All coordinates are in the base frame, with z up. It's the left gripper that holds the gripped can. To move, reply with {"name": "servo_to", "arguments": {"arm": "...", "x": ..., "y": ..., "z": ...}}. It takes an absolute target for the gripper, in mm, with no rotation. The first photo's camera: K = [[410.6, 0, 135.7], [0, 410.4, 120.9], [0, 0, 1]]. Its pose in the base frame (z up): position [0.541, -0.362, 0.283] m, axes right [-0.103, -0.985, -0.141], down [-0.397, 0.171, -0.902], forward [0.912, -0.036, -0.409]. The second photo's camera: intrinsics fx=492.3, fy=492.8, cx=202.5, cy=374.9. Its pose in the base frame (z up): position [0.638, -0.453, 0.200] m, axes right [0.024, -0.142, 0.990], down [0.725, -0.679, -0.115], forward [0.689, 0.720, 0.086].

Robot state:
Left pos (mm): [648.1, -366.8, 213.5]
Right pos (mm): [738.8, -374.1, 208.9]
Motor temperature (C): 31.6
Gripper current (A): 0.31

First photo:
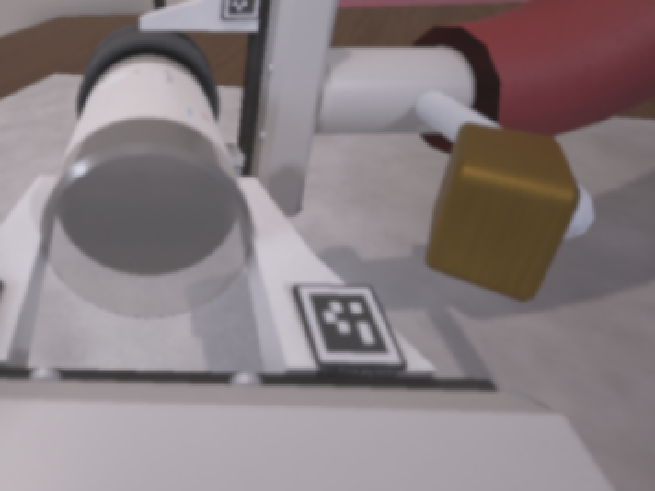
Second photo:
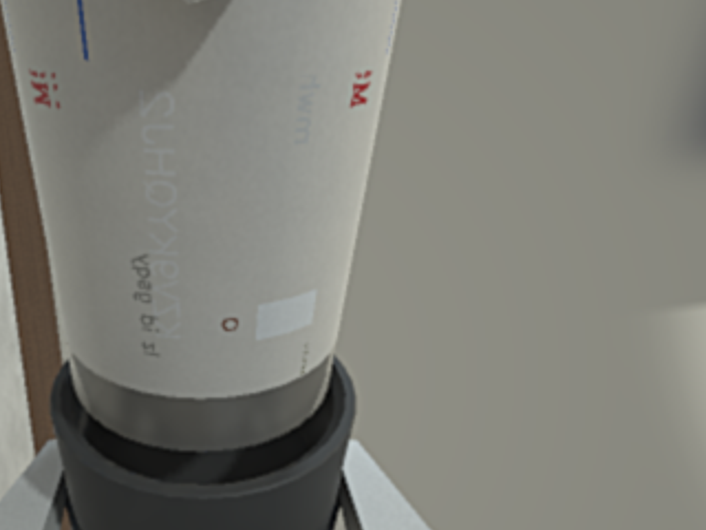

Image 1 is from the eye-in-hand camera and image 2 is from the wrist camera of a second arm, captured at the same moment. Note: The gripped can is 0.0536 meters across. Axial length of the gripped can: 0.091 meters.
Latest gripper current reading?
0.31 A
